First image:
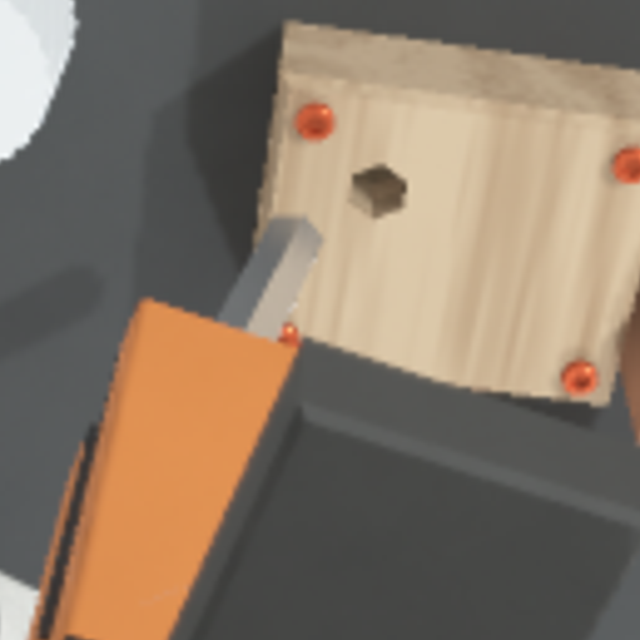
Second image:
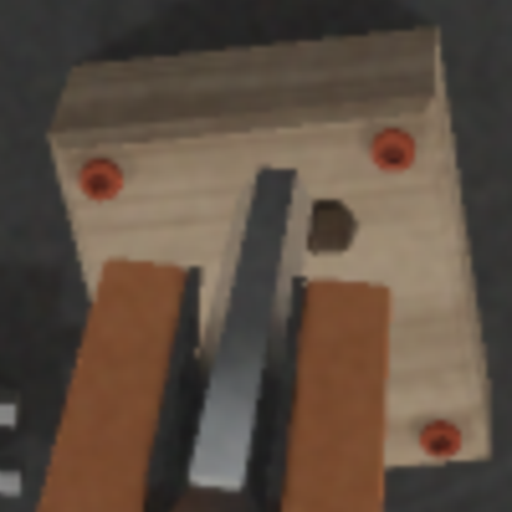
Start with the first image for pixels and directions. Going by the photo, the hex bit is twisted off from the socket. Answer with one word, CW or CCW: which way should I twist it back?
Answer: CCW

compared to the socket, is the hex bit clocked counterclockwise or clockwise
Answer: clockwise

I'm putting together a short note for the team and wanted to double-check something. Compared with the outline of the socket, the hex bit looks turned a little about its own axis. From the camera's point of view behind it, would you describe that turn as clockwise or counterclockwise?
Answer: Clockwise

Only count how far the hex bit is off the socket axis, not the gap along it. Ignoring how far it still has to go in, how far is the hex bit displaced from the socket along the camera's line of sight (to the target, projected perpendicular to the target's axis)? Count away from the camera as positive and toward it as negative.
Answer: +2 mm

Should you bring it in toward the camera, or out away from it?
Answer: In toward the camera

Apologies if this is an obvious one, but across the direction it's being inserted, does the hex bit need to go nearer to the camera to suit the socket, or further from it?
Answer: nearer

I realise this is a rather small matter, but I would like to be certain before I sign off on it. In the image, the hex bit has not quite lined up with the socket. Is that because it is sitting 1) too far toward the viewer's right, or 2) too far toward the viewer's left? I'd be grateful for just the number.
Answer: 2

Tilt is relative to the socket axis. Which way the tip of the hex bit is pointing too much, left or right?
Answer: It points too much to the right.

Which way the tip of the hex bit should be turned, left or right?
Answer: It should be turned to the left.

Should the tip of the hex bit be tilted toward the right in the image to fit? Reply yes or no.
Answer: no

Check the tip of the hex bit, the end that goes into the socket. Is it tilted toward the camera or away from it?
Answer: Away from it

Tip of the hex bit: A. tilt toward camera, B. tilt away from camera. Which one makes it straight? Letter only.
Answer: A
